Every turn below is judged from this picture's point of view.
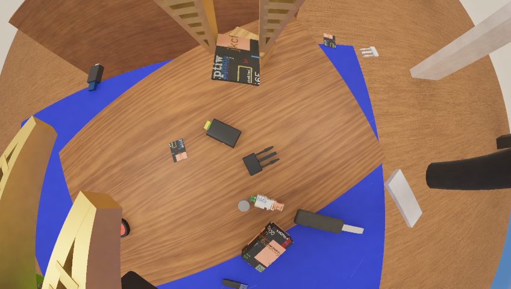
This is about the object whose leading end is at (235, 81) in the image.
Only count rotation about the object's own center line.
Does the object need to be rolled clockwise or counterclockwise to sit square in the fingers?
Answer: Counterclockwise
